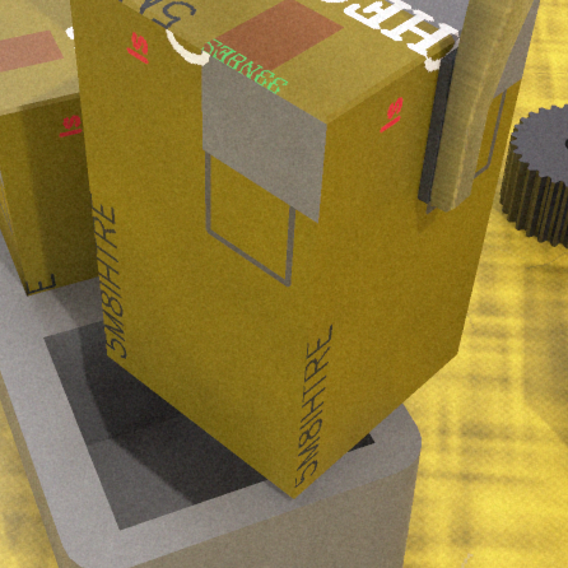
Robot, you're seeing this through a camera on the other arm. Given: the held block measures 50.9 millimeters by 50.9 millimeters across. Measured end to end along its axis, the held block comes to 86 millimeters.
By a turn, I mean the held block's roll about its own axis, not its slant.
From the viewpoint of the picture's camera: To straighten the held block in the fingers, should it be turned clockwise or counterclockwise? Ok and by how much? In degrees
counterclockwise, 3 degrees
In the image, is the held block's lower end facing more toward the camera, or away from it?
away
